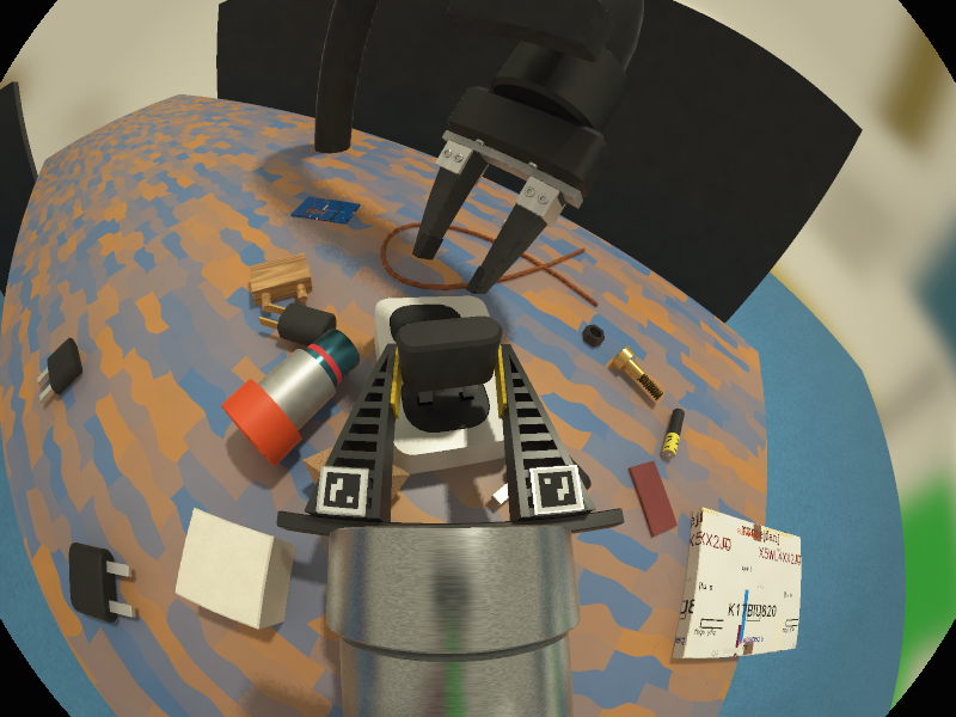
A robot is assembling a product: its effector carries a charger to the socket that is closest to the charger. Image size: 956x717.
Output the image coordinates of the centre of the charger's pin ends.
[447, 396]

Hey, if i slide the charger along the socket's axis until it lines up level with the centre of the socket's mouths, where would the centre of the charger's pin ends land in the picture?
[446, 398]

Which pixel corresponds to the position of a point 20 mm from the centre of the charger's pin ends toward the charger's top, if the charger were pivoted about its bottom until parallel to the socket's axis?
[454, 374]

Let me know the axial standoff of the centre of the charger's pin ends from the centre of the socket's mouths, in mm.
2.1

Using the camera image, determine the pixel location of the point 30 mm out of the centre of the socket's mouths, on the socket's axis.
[456, 363]

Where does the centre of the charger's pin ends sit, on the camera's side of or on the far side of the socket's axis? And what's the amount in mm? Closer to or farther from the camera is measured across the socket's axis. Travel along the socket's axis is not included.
0.2 mm to the far side

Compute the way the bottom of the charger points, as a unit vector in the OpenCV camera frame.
[-0.09, 0.62, 0.78]

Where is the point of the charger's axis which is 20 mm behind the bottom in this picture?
[448, 373]

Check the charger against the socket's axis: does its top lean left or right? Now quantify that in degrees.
8 deg left

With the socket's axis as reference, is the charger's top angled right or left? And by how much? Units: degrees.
8 deg left

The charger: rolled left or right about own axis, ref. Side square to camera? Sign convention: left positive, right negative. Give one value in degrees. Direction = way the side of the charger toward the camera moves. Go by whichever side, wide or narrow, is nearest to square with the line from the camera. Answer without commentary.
-11

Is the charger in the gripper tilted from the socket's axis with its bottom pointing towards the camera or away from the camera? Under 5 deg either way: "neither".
neither

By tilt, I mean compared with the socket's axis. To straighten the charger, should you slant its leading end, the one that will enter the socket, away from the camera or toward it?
toward

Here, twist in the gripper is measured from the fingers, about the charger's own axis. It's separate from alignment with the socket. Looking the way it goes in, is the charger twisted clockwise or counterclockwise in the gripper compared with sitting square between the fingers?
It's twisted counterclockwise in the gripper.

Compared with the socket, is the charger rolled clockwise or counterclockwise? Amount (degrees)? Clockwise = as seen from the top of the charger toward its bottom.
4 deg clockwise

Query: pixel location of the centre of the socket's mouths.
[445, 398]
